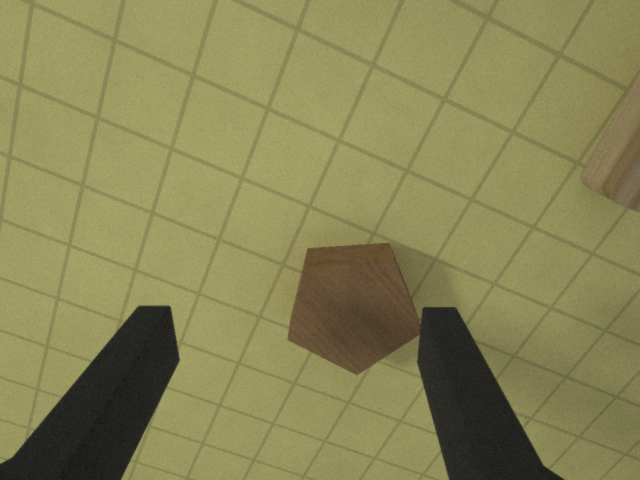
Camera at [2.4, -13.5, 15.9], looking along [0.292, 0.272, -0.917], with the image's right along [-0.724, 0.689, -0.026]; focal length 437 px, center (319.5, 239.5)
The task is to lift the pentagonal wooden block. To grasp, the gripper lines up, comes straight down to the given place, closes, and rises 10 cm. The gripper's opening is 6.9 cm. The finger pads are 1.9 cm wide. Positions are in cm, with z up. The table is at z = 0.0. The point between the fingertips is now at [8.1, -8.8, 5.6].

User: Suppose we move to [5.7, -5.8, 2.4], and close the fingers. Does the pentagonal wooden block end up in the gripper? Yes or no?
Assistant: No

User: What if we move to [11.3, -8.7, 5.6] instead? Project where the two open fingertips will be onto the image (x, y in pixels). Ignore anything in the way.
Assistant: [114, 395] and [339, 398]

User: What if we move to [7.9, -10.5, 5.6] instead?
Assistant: [132, 291] and [387, 292]

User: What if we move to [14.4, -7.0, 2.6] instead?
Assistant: [138, 404] and [310, 406]
